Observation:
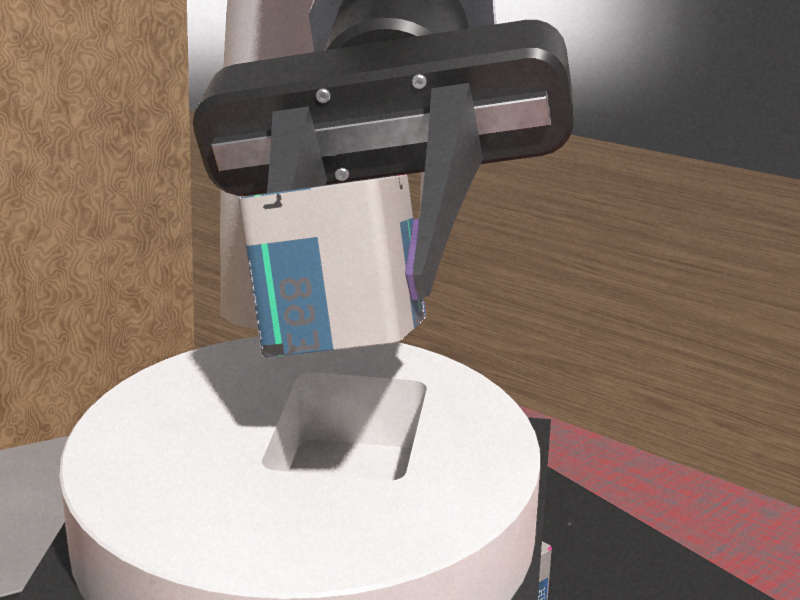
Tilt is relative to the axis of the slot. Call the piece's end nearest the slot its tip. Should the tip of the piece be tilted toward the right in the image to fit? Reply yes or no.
no
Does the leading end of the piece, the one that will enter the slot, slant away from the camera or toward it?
toward
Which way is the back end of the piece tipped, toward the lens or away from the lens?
Away from the lens
